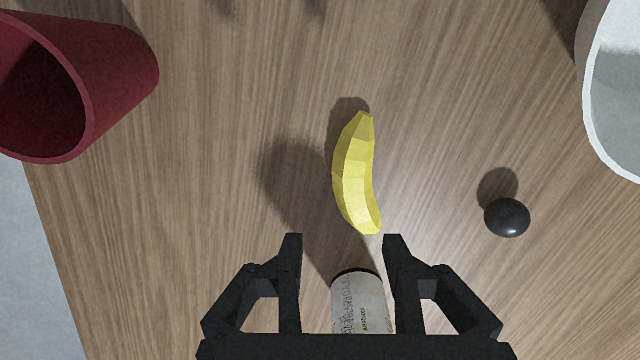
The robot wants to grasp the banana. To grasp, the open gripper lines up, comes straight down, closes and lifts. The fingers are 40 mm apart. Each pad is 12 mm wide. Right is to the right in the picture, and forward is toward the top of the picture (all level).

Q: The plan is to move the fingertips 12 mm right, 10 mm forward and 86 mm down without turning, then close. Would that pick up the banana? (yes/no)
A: yes
